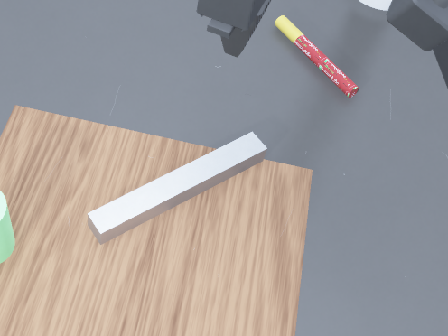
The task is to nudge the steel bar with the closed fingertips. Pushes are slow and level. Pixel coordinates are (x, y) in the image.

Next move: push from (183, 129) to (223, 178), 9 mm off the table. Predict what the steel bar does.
It slides, and turns clockwise by about 20° (seen from above).
